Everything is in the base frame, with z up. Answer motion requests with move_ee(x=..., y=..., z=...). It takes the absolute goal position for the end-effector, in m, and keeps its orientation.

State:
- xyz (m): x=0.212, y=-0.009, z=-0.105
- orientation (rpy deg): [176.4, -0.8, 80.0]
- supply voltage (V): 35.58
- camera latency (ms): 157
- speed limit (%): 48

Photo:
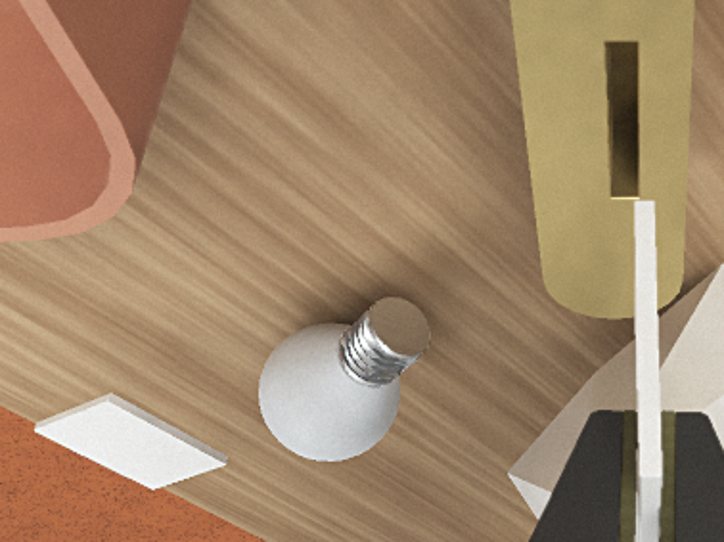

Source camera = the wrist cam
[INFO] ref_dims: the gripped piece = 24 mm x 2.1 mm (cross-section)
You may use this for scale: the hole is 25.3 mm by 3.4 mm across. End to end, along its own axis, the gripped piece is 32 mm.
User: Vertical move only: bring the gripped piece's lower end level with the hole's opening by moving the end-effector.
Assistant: move_ee(x=0.212, y=-0.009, z=-0.115)
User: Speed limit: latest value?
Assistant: 48%
